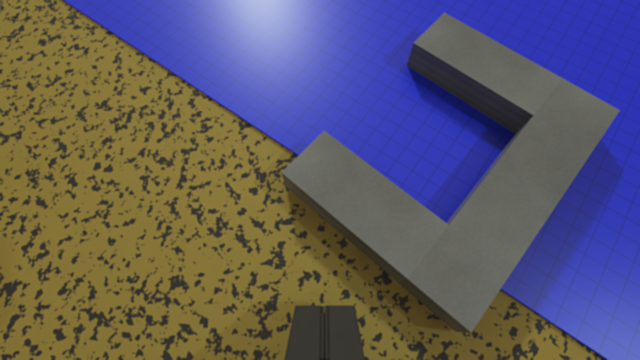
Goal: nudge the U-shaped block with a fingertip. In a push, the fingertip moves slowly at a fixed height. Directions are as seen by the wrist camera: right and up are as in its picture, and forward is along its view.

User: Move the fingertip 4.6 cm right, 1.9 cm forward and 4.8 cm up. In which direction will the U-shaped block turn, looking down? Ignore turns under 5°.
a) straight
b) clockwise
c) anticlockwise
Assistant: a
